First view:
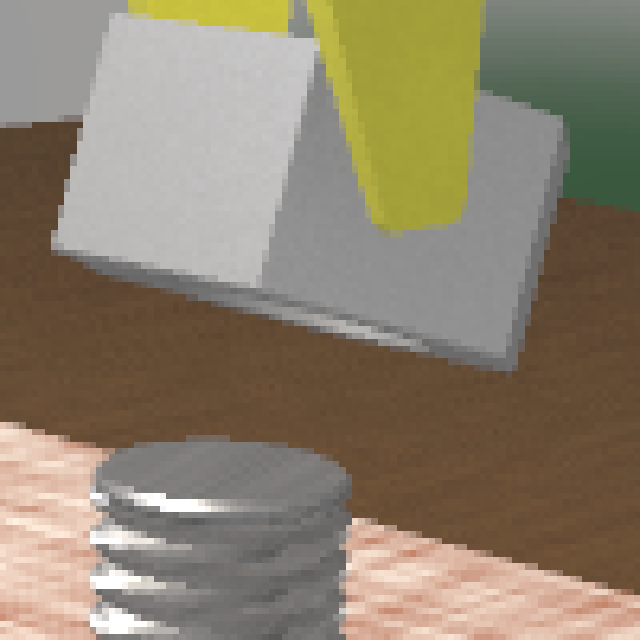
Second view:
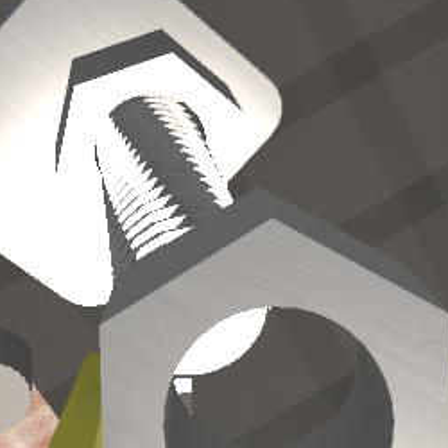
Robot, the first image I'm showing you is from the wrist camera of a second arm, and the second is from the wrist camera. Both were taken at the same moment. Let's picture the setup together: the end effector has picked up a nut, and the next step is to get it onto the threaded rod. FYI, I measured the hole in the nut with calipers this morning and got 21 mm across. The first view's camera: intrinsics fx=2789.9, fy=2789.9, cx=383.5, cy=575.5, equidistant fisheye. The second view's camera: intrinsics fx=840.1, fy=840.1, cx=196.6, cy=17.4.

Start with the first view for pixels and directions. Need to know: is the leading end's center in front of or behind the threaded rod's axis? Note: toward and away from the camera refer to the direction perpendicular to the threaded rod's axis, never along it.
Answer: In front
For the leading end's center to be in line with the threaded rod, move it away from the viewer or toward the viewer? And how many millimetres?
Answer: Away, 4.2 mm
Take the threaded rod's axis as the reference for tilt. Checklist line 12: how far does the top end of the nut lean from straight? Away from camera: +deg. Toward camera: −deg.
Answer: 14°
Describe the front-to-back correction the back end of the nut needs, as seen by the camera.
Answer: Leaning toward the camera
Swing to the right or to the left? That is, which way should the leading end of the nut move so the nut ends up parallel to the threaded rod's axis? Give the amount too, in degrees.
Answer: Right, 12°
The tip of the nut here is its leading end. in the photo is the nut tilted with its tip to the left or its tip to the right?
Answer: left
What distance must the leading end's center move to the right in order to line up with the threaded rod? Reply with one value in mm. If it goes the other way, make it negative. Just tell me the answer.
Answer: -4.5
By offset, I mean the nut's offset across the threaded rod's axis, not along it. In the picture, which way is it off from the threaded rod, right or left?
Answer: right
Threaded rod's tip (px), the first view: (222, 470)
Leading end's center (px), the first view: (290, 313)
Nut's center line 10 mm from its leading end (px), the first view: (324, 178)
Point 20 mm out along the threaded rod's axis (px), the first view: (232, 202)
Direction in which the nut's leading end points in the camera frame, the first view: [-0.24, 0.97, 0.04]
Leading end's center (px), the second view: (263, 353)
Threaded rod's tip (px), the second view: (196, 312)
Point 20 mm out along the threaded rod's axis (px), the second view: (227, 425)
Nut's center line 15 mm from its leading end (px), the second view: (276, 413)
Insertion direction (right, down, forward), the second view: [-0.16, -0.25, 0.96]
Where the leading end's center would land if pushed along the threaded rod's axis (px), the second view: (239, 288)
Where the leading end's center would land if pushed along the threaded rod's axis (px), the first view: (283, 487)
